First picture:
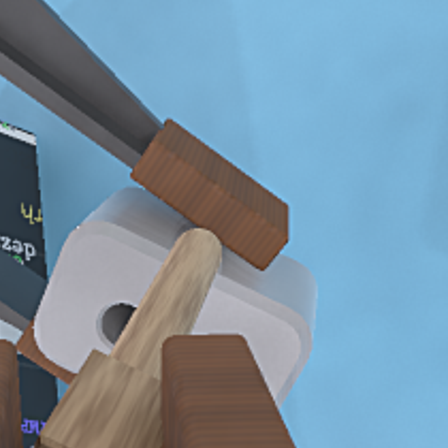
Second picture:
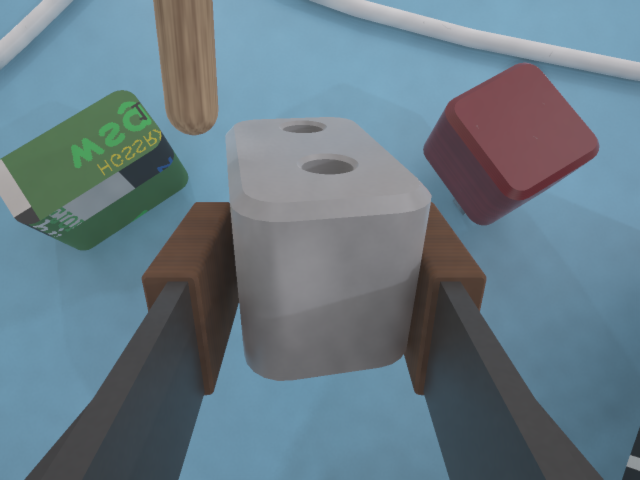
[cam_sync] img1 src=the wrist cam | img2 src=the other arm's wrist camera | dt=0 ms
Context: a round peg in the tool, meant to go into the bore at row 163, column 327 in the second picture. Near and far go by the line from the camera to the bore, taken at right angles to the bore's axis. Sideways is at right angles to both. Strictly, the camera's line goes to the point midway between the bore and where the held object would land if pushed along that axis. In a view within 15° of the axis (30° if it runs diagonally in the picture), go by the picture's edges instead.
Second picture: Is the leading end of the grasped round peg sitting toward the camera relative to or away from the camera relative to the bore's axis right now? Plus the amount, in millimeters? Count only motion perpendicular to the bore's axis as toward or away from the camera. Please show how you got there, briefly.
The second picture: tip at (194, 134), bore at (327, 163)
The first picture: tip at (201, 246), bore at (122, 327)
Let g be the gap along the axis, d the offset away from the second picture's camera, and s the offset to the right in the second picture
s ≈ -20.4 mm
In the second picture it looks 3.9 mm out along the axis: 0.94 g + 0.33 d + 0.05 s = 3.9
In the first picture it looks 3.6 mm across the axis (right is positive): 1.0 d + 0.06 s = 3.6
Solving: g = 3.5 mm, d = 4.8 mm
Final answer: Away, 4.8 mm
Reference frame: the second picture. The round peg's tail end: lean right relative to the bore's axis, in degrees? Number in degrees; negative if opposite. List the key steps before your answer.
Tip at (194, 134)
10 mm back along its center line: (188, 64)
If it were straight, that would be at (185, 65)
The difference has a component of 3.0 px right
At about 7.12 px/mm, that's 3.0 / 7.12 = 0.4 mm
Its tail end leans asin(0.4 / 10) = 2° that way, so its tip points left
Final answer: 2
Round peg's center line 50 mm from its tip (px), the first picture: (133, 381)
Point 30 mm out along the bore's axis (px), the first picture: (78, 396)
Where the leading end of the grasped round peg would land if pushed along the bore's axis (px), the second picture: (197, 156)
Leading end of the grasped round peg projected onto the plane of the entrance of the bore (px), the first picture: (204, 240)
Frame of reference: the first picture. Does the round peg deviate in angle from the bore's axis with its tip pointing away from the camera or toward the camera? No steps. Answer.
Toward
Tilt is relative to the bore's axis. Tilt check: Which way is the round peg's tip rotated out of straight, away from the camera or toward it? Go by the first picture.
The tip is rotated 2° toward the camera.
